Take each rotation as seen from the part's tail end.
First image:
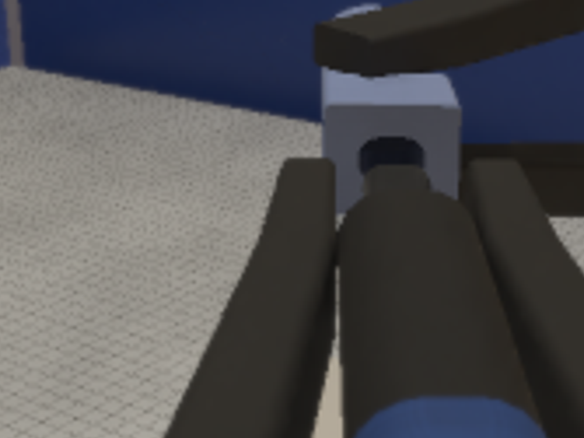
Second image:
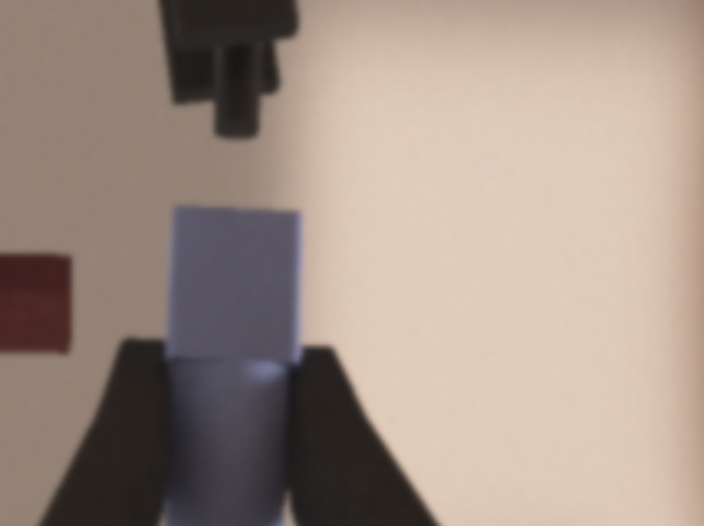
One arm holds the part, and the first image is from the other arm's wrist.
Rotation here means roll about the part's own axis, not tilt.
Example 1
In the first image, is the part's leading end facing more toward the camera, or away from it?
toward

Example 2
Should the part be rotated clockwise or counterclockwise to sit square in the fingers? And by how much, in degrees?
0°
